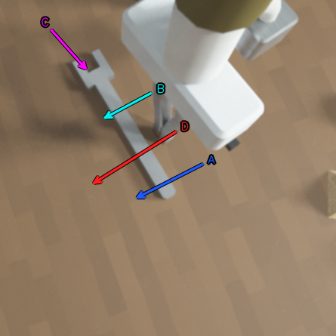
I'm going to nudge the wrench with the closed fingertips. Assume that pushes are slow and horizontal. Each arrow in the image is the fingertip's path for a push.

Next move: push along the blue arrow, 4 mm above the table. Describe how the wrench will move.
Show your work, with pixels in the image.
The push goes from [202, 164] to [137, 197].
In the image, it goes mostly left.
The center of mass is at [122, 118].
The push's line passes below the center of mass.
Pushing left, below the center of mass, turns it clockwise.
Answer: It slides, and turns clockwise by about 20° (seen from above).
